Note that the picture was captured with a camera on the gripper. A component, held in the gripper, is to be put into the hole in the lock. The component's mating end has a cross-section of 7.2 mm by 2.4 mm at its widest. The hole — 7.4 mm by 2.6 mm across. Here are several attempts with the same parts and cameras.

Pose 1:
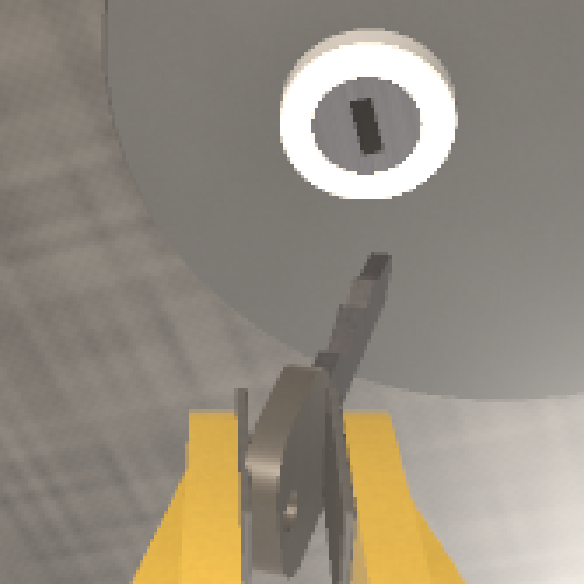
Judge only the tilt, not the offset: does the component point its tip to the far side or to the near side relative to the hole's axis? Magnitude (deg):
0°

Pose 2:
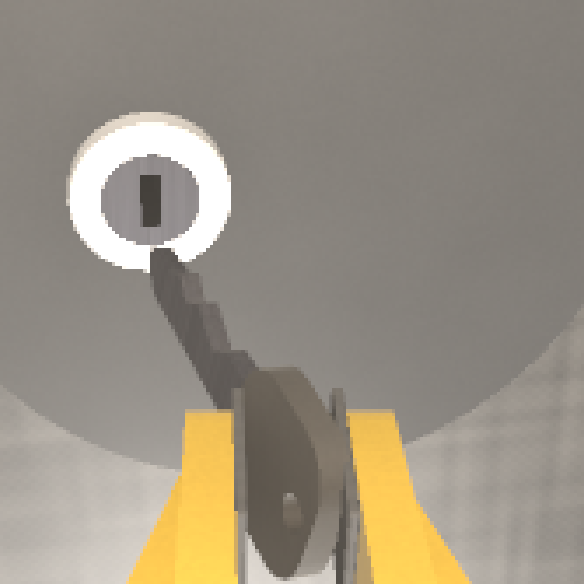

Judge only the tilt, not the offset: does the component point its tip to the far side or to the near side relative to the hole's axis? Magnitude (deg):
near side, 11°

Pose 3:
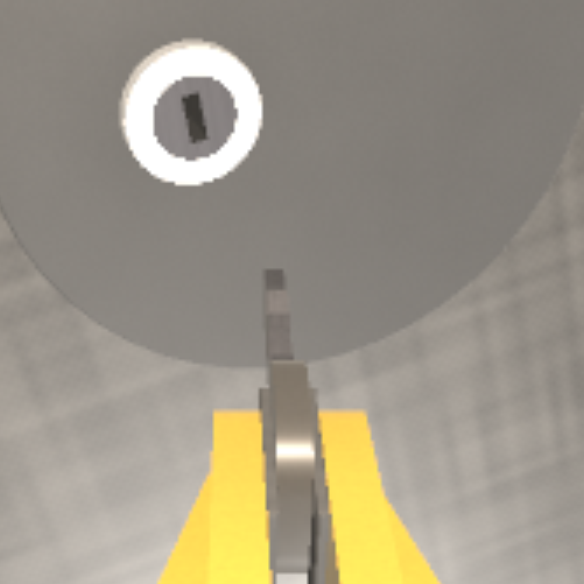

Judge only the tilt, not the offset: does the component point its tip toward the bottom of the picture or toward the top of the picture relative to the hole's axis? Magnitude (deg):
up, 5°
